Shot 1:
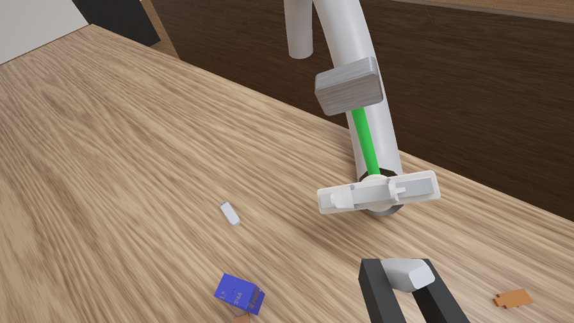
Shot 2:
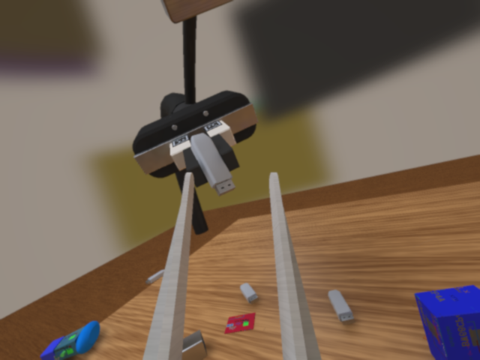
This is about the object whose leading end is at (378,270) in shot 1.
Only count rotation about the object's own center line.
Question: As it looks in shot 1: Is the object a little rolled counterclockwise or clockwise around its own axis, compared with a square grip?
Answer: counterclockwise
